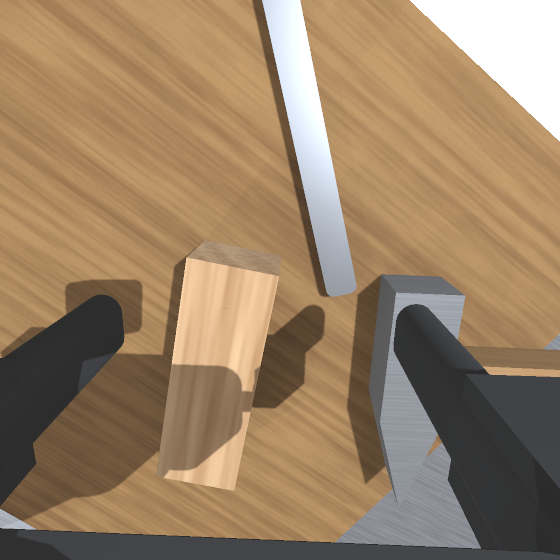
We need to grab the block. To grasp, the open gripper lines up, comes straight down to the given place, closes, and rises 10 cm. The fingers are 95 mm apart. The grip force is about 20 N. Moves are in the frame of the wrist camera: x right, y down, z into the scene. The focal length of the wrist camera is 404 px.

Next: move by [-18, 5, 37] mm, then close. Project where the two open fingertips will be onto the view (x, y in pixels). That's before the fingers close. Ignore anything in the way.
[116, 325] and [328, 332]

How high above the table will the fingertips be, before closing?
42 mm

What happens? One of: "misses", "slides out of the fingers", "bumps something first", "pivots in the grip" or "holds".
misses

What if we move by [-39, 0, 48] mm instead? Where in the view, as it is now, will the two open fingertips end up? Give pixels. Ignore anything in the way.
[82, 312] and [281, 318]

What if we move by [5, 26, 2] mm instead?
[140, 394] and [406, 404]

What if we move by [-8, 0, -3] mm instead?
[99, 323] and [374, 332]
